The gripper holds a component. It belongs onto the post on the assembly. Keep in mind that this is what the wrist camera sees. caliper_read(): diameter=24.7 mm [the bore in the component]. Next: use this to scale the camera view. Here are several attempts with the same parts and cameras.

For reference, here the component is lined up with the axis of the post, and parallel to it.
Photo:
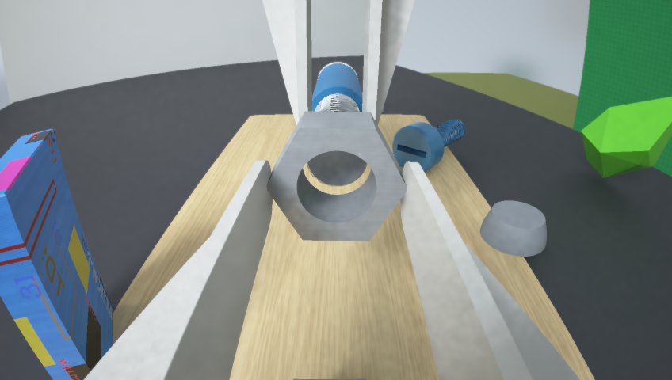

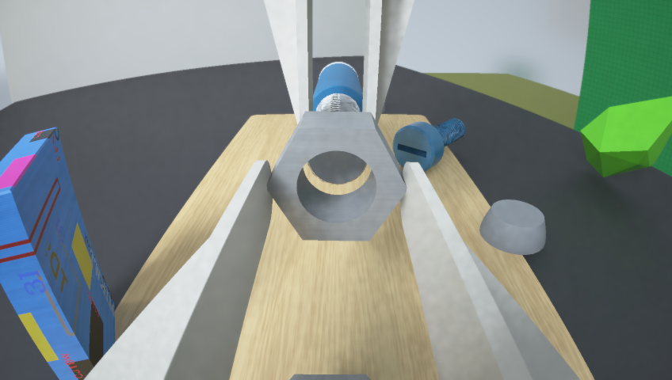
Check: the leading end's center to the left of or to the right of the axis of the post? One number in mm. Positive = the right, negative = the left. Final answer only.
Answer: 0.0

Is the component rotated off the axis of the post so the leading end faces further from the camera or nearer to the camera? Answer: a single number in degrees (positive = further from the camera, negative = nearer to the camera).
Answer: 0

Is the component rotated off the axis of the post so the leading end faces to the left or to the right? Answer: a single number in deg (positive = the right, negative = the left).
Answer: 0

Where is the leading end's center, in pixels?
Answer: (337, 163)

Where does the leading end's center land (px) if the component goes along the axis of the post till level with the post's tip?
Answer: (337, 157)

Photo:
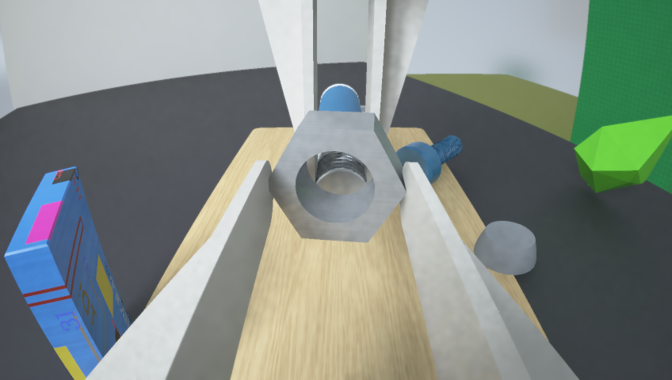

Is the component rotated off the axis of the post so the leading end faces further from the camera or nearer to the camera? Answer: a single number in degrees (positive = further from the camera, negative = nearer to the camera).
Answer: 0

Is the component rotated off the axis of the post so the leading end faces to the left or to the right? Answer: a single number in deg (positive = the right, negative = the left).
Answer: 6

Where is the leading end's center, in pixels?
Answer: (340, 163)

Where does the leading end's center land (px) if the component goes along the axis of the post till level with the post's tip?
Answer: (340, 152)

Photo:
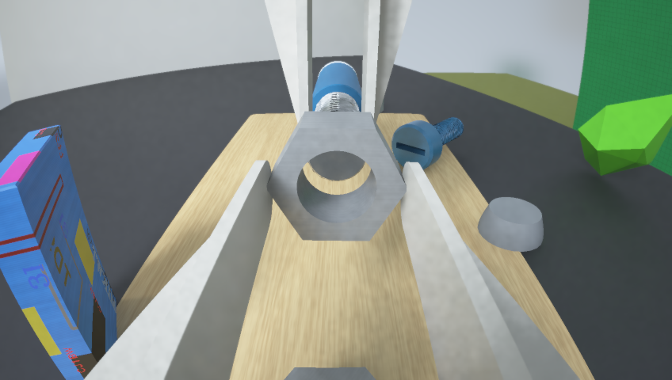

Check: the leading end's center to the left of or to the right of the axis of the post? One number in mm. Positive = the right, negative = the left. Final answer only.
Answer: 0.1

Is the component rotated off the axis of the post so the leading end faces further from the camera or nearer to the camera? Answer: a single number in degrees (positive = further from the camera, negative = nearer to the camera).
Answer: 0

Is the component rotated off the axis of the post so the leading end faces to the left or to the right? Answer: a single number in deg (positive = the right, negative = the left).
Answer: 0

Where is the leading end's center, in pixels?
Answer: (336, 163)

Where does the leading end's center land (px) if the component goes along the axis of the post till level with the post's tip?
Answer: (337, 154)

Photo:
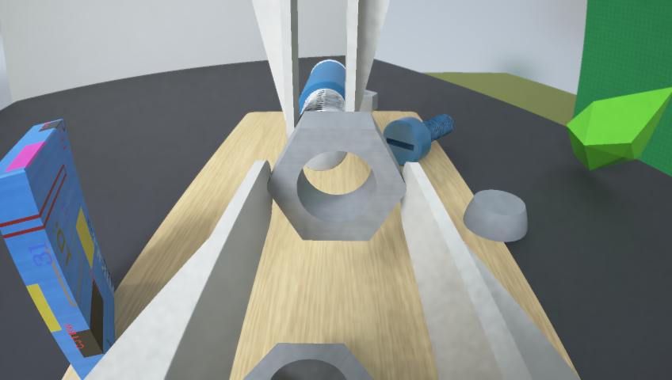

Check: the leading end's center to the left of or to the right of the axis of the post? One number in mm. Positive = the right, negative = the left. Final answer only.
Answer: 6.8

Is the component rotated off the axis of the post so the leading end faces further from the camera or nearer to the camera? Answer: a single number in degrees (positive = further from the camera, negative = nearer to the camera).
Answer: 0

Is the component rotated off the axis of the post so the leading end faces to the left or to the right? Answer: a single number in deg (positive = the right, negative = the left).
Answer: 0

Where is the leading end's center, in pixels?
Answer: (336, 163)

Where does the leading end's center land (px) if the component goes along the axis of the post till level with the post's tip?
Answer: (337, 145)

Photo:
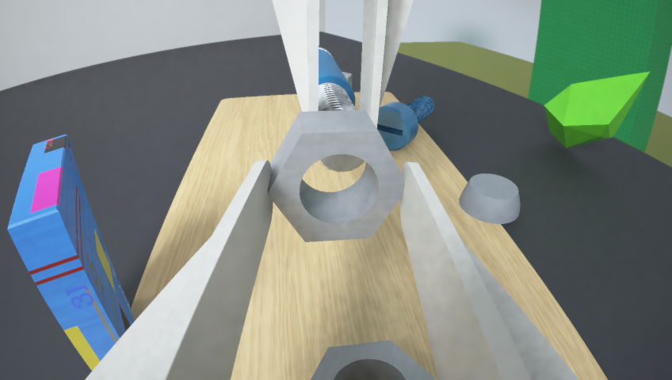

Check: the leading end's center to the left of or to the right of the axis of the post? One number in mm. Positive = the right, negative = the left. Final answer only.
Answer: -5.9

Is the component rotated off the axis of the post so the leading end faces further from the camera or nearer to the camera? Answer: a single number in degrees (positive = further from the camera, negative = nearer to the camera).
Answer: 0

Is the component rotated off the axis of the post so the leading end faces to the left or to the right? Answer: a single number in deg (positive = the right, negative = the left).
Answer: 0

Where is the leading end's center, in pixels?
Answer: (332, 162)

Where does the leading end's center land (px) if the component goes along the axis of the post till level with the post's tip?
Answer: (326, 140)

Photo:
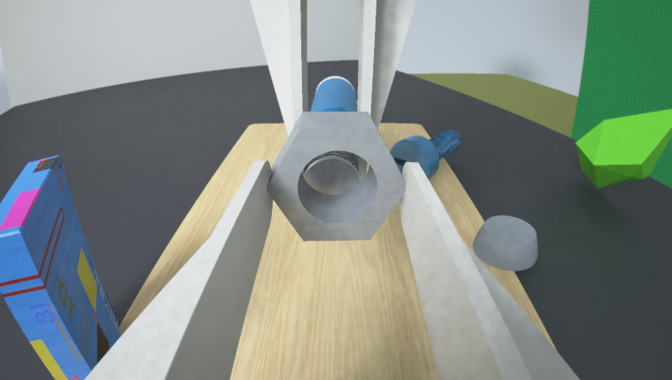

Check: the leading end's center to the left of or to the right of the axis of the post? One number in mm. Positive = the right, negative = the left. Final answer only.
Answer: 0.9

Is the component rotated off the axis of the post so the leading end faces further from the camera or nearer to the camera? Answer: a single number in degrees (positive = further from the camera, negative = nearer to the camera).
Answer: 0

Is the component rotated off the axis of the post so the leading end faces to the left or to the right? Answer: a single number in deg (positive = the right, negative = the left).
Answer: -3

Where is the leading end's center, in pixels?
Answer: (334, 163)

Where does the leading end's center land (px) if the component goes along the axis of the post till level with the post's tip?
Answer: (334, 157)

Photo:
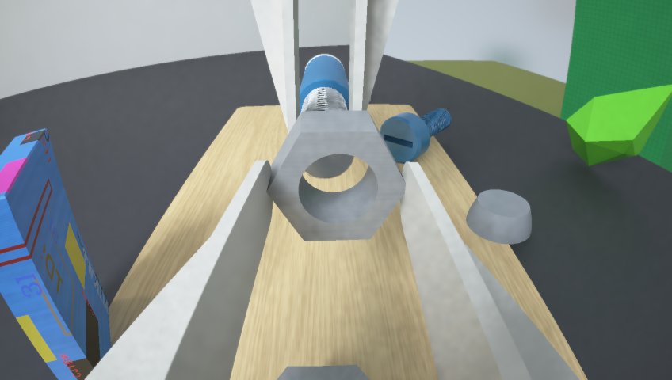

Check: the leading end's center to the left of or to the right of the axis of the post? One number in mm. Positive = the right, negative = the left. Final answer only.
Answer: 3.4

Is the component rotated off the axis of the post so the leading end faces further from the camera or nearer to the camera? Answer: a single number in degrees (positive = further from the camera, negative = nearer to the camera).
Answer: -2

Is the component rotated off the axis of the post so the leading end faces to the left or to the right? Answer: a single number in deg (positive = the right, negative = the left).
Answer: -2

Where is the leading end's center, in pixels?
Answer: (334, 162)

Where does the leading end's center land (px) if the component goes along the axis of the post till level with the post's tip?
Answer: (333, 151)
